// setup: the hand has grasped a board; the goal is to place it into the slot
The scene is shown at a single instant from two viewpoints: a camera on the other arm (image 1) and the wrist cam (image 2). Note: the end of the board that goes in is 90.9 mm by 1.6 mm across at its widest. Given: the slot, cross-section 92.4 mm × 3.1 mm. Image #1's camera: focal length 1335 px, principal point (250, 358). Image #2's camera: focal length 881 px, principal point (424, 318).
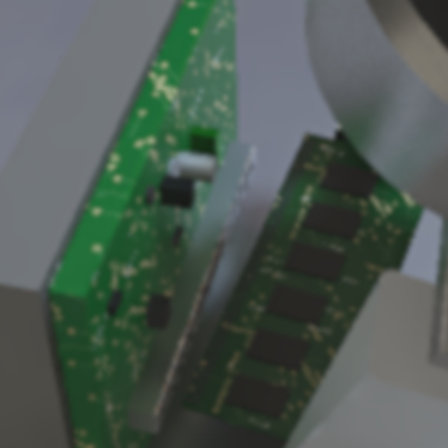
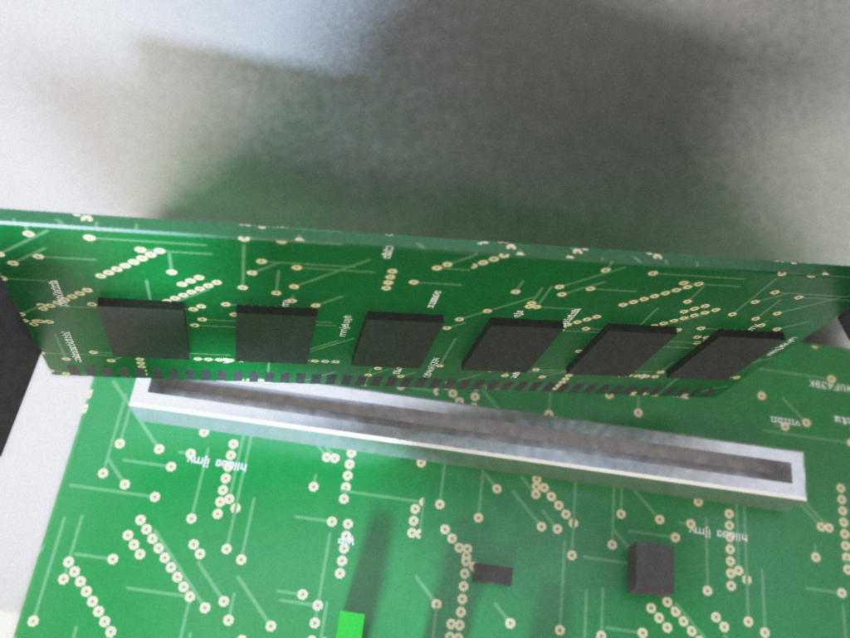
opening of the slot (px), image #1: (210, 277)

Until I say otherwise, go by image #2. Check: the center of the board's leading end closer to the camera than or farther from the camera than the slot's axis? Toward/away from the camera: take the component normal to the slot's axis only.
farther

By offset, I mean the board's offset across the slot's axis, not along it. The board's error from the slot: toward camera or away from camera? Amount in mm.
Away from camera, 1.4 mm.
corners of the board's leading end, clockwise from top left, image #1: (302, 138), (302, 142), (185, 400), (184, 397)
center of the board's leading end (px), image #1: (247, 261)
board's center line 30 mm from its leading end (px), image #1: (357, 291)
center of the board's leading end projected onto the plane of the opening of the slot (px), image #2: (404, 400)
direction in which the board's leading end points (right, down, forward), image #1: [-0.93, -0.27, 0.24]
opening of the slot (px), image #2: (472, 427)
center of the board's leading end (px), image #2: (407, 382)
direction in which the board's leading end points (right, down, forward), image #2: [-0.20, 0.40, 0.89]

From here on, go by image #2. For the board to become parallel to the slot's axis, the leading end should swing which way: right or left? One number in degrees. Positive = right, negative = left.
7.2

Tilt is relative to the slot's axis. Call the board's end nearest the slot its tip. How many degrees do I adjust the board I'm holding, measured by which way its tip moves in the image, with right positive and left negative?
7.2°

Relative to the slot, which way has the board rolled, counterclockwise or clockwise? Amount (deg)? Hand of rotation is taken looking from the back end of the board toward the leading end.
counterclockwise, 9.2°

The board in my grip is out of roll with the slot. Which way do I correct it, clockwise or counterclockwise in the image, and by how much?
Clockwise, by 9.2°.
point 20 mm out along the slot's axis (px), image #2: (492, 375)
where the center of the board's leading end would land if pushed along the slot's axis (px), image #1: (220, 257)
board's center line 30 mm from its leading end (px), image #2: (457, 285)

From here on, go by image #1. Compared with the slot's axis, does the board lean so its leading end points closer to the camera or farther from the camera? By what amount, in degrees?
farther, 5.1°
